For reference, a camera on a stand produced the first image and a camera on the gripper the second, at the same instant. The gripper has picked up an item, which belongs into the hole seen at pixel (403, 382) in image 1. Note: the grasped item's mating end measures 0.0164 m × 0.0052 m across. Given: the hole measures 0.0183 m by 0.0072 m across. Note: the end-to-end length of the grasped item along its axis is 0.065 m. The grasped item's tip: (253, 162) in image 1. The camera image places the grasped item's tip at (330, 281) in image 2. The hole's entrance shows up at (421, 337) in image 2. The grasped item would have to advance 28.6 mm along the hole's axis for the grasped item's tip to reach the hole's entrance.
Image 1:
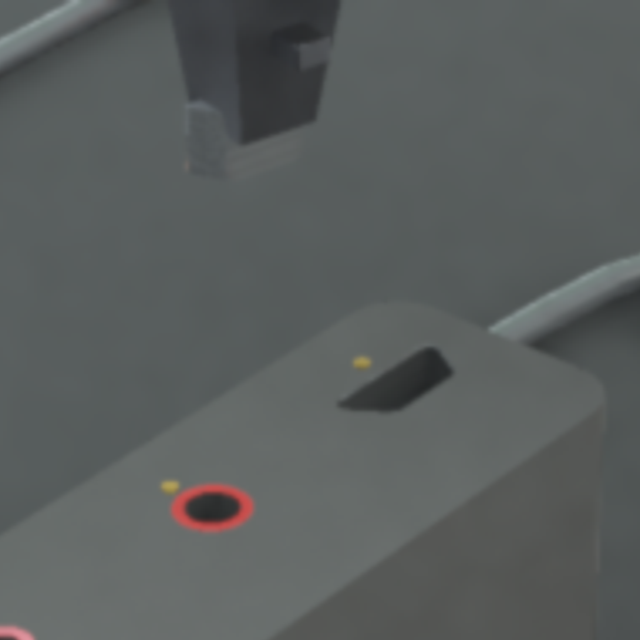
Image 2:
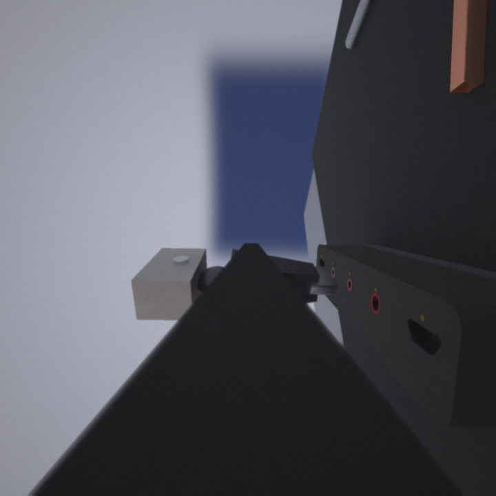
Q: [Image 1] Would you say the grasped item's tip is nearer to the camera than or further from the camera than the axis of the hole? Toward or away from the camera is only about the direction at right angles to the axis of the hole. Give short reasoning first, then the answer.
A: Image 1: leading end at (253, 162), hole at (403, 382)
Image 2: leading end at (330, 281), hole at (421, 337)
Let g be the gap along the axis, d the offset away from image 1's camera, and s the offset to the right in image 1
s ≈ -17.7 mm
In image 1 it looks 26.1 mm out along the axis: 0.85 g + 0.52 d + 0.01 s = 26.1
In image 2 it looks 25.6 mm out along the axis: 0.87 g - 0.48 d - 0.15 s = 25.6
Solving: g = 28.5 mm, d = 3.9 mm
Final answer: further

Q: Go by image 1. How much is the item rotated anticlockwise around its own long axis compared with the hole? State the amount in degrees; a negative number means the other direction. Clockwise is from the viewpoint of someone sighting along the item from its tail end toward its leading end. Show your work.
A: Across its leading end, its midline runs from (202, 179) to (304, 144)
Matched to the hole, that would run from (211, 184) to (294, 139)
So it's rolled about 13° clockwise
Final answer: -13

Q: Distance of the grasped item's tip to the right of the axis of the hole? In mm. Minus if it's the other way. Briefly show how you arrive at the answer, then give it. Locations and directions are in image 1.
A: Leading end at (253, 162), hole at (403, 382)
Gap along the axis ≈ 28.6 mm
Pushed straight in, it lands at (261, 369)
Its miss has a component of 142.0 px to the left
Scale that way ≈ 8.04 px/mm
Offset = 142.0 / 8.04 = 17.7 mm
Final answer: -17.7

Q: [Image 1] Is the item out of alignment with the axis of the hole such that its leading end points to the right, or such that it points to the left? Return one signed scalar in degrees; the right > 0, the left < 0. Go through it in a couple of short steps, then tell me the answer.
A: Leading end at (253, 162)
10 mm back along its center line: (253, 84)
If it were straight, that would be at (251, 85)
The difference has a component of 2.4 px to the right
At about 8.49 px/mm, that's 2.4 / 8.49 = 0.3 mm
Its tail end leans asin(0.3 / 10) = 2° that way, so its leading end points to the left
Final answer: -2

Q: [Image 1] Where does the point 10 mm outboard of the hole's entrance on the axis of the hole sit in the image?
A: (403, 311)

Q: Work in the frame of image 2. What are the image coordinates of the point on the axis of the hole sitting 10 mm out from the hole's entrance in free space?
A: (391, 336)

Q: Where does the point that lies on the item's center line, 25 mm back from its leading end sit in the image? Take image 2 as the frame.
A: (261, 281)

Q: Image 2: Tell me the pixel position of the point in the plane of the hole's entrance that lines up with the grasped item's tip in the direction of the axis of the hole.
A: (411, 284)
